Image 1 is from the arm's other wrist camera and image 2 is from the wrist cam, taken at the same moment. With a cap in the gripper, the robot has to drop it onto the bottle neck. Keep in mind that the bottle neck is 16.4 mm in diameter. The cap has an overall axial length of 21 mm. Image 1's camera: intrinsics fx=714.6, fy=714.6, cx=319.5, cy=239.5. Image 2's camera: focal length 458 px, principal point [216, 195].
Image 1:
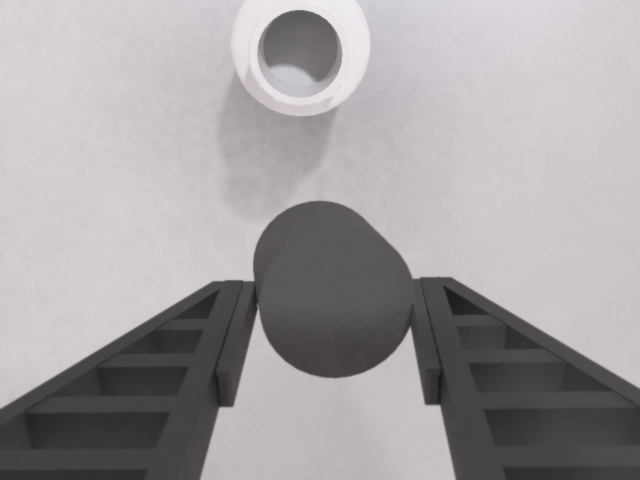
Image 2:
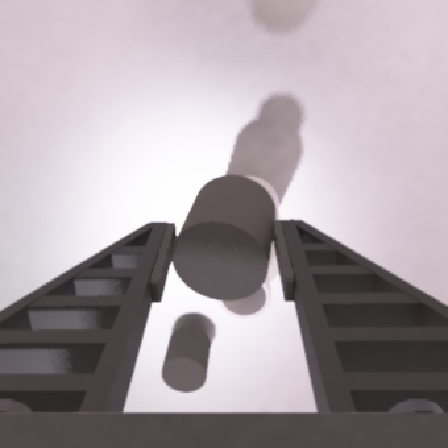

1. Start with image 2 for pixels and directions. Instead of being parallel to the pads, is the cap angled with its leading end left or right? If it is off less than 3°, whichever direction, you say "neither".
right

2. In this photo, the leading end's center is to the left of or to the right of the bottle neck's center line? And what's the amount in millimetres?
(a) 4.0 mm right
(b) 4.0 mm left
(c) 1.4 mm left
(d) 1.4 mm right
b

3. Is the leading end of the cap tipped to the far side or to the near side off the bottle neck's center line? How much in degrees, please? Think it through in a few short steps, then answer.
If it were straight, the cap would be seen about 26° from end-on
It's seen about 33° from end-on
Its back end leans 33 - 26 = 7° to the far side, so its leading end points to the near side
So: near side, 7°

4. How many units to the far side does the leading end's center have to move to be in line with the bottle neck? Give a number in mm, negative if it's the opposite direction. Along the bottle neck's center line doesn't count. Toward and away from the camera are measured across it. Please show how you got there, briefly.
Leading end at [234, 211], bottle neck at [243, 297]
Gap along the axis ≈ 8.6 mm
Pushed straight on, it lands at [236, 197]
Its miss has a component of 98.6 px to the near side
Scale that way ≈ 3.09 px/mm
Offset = 98.6 / 3.09 = 31.9 mm
So: +31.9

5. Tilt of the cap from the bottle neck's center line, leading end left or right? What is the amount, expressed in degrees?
right, 6°

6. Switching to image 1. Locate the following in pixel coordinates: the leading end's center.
[317, 264]

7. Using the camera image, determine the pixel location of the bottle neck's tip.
[299, 54]

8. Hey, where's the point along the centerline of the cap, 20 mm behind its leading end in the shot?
[337, 301]

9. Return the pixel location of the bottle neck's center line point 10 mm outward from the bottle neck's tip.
[299, 59]

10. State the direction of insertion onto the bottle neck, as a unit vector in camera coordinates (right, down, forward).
[-0.02, -0.32, 0.95]

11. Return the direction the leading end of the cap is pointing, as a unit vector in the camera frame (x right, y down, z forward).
[-0.13, -0.21, 0.97]

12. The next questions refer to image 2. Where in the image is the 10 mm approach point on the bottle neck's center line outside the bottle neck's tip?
[242, 319]

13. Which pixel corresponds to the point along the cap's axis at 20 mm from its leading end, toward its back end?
[219, 260]

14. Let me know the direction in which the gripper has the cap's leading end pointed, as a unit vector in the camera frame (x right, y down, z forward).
[0.19, -0.49, 0.85]

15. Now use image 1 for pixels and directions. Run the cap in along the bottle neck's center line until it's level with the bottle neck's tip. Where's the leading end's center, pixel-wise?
[317, 247]

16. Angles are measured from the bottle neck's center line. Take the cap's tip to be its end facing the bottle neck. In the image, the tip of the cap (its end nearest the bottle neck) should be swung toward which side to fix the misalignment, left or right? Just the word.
right

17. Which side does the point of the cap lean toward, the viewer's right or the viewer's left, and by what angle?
The viewer's left, 6°
